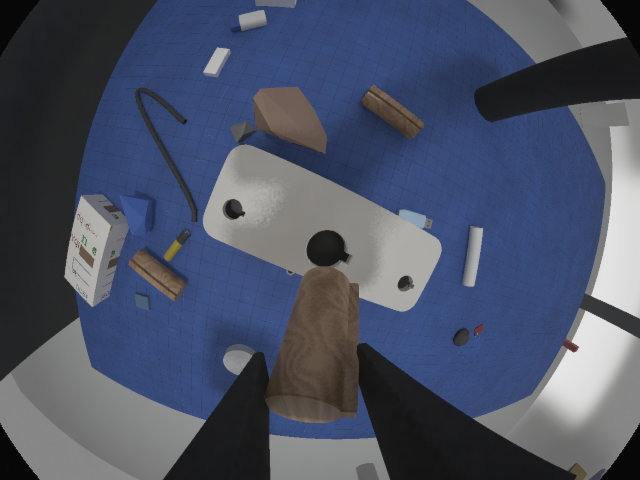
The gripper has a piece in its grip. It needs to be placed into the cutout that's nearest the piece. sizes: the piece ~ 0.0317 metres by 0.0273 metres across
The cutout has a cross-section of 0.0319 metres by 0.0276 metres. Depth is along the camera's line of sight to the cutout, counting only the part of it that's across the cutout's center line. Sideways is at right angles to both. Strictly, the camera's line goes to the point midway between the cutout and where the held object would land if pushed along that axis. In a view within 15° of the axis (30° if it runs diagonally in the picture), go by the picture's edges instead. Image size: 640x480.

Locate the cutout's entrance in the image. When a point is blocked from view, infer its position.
[326, 250]
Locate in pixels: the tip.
[325, 286]
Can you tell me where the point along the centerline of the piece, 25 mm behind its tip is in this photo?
[319, 319]
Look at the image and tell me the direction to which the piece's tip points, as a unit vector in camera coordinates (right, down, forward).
[0.13, -0.45, 0.89]
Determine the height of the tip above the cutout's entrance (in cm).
3.27 cm
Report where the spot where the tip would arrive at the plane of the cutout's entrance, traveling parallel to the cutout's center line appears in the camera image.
[318, 268]
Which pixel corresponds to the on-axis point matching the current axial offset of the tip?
[336, 264]
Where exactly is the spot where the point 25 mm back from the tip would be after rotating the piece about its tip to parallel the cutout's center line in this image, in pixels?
[333, 307]
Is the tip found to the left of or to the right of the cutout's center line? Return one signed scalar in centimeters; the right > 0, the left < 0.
-1.10
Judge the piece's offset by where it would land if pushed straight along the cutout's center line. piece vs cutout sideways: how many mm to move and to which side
11.0 mm, right
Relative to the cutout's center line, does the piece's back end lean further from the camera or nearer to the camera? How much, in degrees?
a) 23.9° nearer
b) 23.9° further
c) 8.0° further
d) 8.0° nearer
c
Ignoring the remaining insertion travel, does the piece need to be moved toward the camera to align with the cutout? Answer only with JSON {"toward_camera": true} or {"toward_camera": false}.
{"toward_camera": true}
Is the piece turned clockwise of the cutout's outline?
No.
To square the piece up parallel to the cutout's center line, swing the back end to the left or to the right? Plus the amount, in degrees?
right, 20.1°
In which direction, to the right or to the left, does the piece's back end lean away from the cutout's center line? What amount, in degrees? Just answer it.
left, 20.1°
